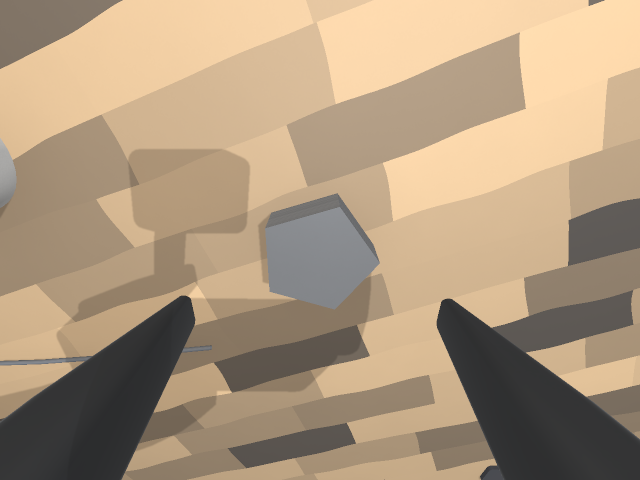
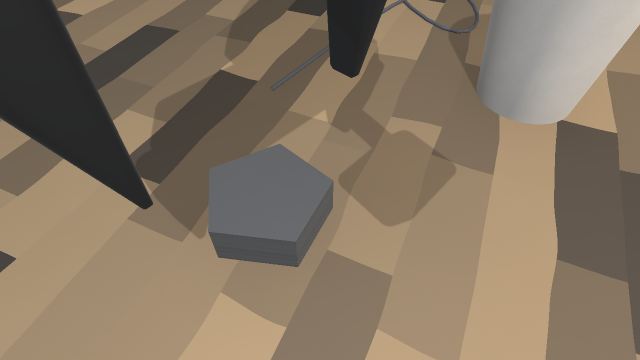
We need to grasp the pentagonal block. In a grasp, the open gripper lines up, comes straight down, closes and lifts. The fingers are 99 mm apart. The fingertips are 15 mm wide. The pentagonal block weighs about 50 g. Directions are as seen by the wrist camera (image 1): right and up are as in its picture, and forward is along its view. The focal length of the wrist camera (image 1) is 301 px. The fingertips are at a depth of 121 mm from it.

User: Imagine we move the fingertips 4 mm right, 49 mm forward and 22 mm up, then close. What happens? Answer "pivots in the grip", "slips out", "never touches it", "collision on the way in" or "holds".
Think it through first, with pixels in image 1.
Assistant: Open fingertips: (236, 250) and (411, 252)
Their height above the table: 9 mm
Way in: clear.
The fingers overlap it by 13 mm from their tips.
Width at the pads: 59 mm
Once gripped, the pads press on it head-on.
Weight: about 50 g
Center of mass: (318, 252), 2 mm horizontally from the middle of where it's gripped
The pads can hold that.
Answer: holds

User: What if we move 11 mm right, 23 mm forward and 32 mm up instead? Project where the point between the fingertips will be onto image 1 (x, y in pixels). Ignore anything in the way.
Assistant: (339, 232)

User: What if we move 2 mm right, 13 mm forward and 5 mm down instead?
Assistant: (321, 314)

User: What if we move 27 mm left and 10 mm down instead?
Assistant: (250, 334)

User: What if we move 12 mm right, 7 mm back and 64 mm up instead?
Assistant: (347, 147)

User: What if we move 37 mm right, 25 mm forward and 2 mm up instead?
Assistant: (393, 293)

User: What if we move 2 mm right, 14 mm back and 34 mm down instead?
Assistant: (320, 415)

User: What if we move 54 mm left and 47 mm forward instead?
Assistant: (221, 290)

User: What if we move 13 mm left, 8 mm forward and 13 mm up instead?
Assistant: (286, 275)
